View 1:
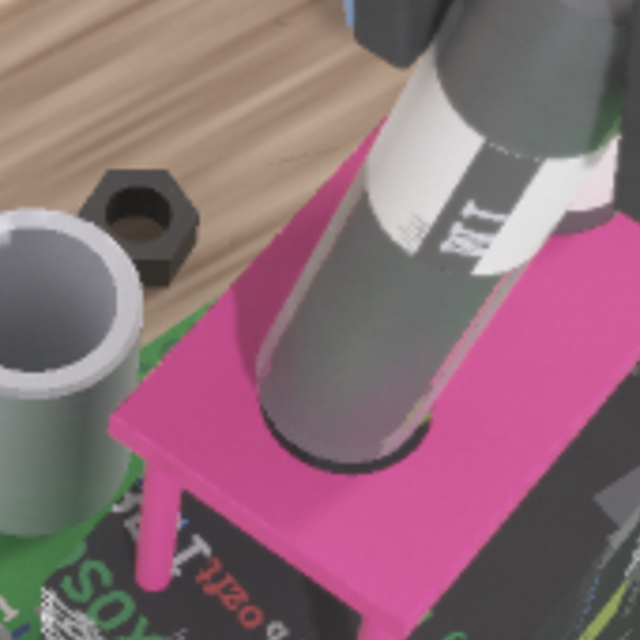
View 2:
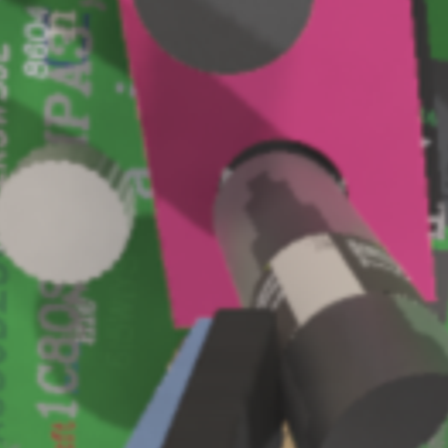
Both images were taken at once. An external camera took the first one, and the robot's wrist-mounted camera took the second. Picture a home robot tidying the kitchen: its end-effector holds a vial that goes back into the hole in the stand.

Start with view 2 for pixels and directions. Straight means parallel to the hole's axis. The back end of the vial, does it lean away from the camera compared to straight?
No

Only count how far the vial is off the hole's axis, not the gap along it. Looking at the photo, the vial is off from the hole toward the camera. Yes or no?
No

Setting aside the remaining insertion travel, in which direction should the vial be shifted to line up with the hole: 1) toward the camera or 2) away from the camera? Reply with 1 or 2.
1

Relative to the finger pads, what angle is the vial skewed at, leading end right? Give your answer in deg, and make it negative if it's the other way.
-15

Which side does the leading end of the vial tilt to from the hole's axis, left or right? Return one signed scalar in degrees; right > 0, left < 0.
-9

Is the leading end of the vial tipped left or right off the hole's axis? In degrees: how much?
Left, 9°
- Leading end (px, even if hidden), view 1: (338, 386)
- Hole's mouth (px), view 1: (346, 397)
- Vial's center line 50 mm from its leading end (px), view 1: (457, 194)
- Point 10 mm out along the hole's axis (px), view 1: (354, 357)
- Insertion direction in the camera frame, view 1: [0.02, 0.51, 0.86]
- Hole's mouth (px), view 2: (283, 202)
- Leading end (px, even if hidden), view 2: (278, 214)
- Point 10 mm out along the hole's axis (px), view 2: (281, 221)
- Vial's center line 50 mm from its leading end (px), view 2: (329, 308)
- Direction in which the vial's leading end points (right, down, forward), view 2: [-0.27, -0.33, 0.91]
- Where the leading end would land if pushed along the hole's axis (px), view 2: (278, 208)
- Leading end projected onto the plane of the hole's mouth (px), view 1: (335, 399)

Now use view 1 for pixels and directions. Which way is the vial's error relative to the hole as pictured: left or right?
Left

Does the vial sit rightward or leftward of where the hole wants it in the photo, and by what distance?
Leftward, 1.3 mm
